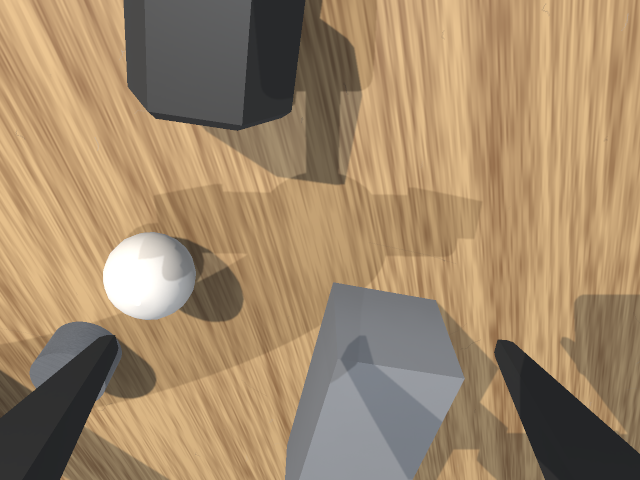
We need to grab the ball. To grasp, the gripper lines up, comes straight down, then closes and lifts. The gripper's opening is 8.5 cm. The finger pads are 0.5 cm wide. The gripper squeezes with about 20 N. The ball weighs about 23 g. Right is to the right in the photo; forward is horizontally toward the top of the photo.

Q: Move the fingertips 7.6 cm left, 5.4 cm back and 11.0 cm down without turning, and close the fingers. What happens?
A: It's held firmly, and lifts cleanly.
